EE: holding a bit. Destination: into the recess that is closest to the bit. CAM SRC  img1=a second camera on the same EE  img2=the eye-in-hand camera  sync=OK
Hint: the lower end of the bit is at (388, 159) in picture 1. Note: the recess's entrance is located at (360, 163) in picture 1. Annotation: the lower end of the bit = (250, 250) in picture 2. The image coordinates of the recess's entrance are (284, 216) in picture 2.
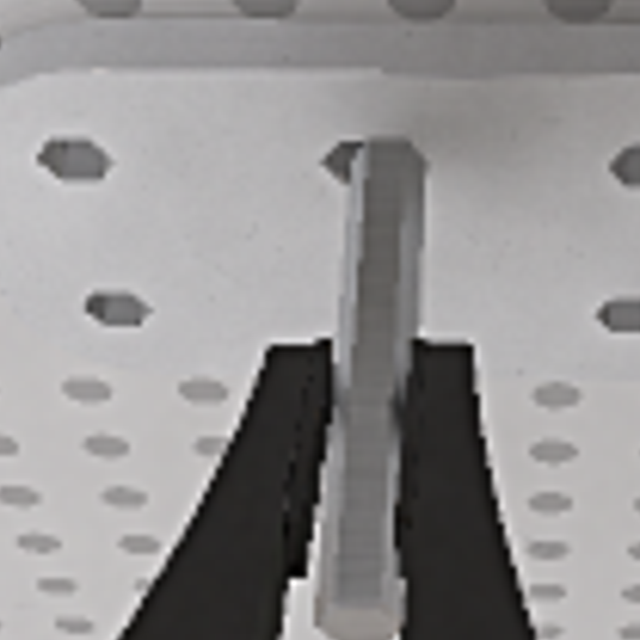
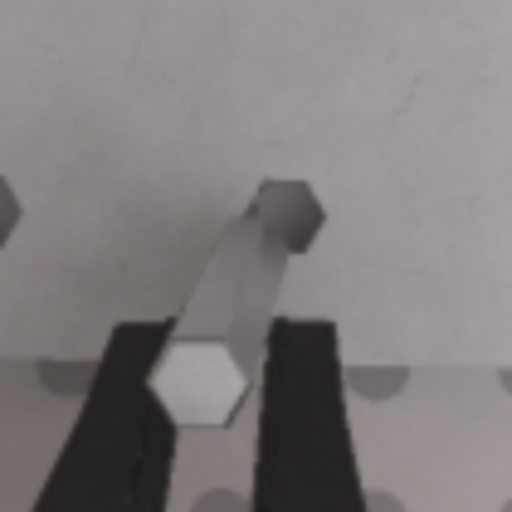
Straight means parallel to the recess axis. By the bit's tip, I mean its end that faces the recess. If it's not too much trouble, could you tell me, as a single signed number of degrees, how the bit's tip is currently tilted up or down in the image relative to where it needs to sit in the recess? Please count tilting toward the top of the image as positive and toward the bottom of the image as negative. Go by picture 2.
+11°
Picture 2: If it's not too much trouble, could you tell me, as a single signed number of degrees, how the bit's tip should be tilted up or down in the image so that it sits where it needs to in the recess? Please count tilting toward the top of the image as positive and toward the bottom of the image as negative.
-11°
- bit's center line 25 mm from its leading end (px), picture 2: (230, 302)
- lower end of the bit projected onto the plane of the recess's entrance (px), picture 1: (389, 143)
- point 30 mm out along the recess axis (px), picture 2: (269, 202)
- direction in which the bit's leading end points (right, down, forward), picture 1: [0.02, -0.71, 0.70]
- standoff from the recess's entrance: 2 mm
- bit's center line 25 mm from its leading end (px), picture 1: (376, 352)
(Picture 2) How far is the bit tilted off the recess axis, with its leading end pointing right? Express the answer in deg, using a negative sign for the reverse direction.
0
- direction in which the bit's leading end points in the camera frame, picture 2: [0.03, -0.16, 0.99]
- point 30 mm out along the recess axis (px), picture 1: (344, 432)
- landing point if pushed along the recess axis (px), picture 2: (251, 251)
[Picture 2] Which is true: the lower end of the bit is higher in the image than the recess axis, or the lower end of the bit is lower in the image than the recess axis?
lower
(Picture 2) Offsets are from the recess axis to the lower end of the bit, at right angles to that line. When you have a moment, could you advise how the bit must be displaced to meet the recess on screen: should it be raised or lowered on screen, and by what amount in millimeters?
Raised, 3 mm
